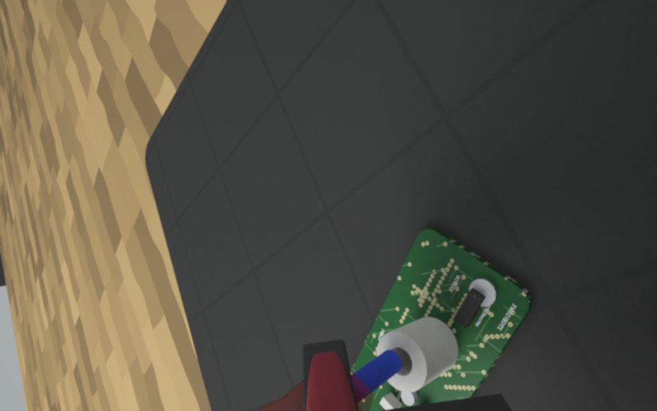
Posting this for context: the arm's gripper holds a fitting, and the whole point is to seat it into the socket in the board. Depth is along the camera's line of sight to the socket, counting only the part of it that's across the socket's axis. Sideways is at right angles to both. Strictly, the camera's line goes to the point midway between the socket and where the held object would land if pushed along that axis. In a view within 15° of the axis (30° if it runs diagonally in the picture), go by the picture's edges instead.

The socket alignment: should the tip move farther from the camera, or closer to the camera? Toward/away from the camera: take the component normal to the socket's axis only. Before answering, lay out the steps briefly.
Tip at [393, 359], socket at [400, 361]
Gap along the axis ≈ 0.9 mm
Pushed straight in, it lands at [395, 358]
Its miss has a component of 3.0 px farther from the camera
Scale that way ≈ 3.13 px/mm
Offset = 3.0 / 3.13 = 1.0 mm
So: closer

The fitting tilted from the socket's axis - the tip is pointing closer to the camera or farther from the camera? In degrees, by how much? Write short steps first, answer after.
Tip at [393, 359]
10 mm back along its center line: [364, 381]
If it were straight, that would be at [367, 373]
The difference has a component of 7.6 px farther from the camera
At about 3.13 px/mm, that's 7.6 / 3.13 = 2.4 mm
Its back end leans asin(2.4 / 10) = 14° that way, so its tip points closer to the camera
So: closer, 14°

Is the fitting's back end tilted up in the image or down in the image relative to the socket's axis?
down
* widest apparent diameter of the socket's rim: 29 px
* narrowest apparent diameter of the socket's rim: 20 px
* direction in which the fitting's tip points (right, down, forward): [0.76, -0.27, 0.59]
